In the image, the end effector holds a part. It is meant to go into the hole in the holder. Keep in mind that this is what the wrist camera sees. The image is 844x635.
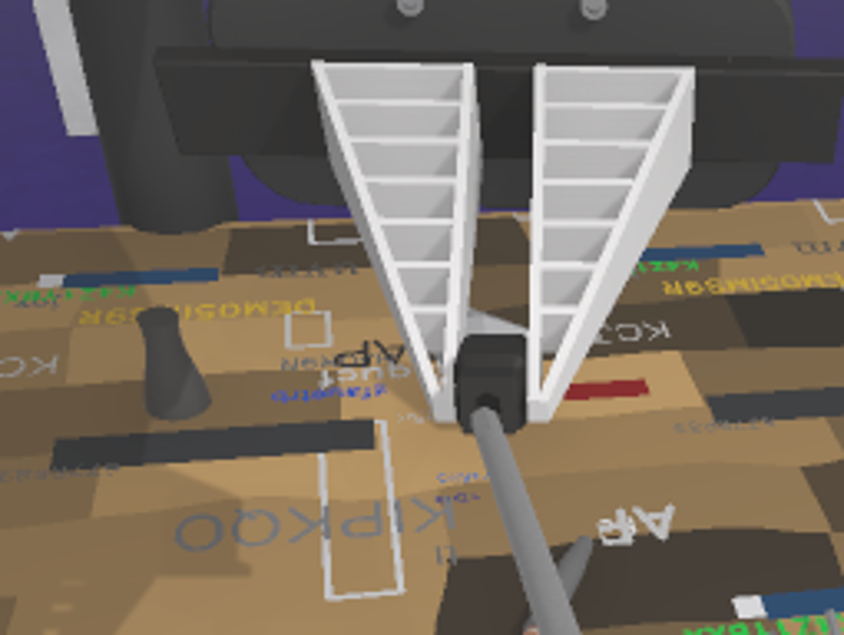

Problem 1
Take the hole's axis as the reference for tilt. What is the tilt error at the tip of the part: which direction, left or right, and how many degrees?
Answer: Left, 12°
